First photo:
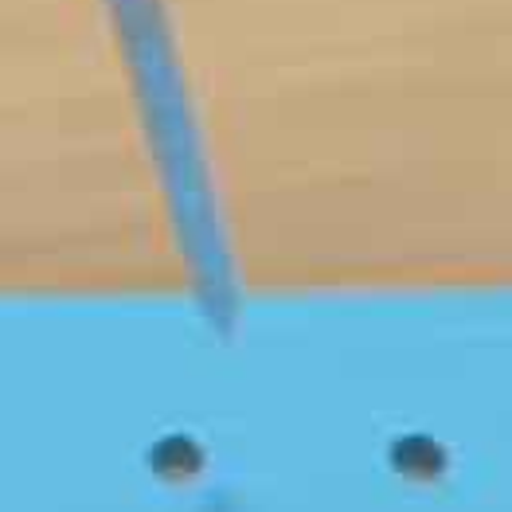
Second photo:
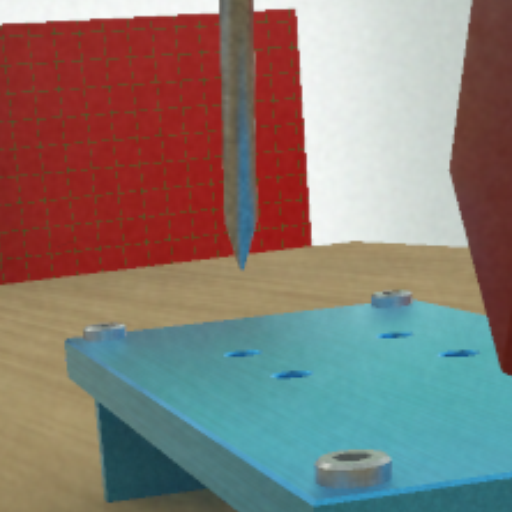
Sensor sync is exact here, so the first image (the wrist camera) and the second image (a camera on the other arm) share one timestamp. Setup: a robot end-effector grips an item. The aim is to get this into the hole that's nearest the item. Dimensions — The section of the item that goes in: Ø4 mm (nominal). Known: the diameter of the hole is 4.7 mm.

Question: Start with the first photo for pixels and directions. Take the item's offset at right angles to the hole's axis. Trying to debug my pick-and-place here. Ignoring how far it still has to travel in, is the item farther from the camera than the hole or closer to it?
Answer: Farther
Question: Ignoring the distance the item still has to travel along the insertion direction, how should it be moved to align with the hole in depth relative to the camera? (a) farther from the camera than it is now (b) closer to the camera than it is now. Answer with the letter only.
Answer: b
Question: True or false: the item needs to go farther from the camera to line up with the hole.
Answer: False
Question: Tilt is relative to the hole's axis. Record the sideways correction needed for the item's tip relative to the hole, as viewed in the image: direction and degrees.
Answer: Left, 8.8°
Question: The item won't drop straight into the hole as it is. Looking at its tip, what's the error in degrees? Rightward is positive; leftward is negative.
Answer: +8.8°
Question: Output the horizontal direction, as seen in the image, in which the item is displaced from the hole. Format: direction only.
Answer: right
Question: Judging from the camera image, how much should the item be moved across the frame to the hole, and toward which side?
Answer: 4.9 mm toward the left
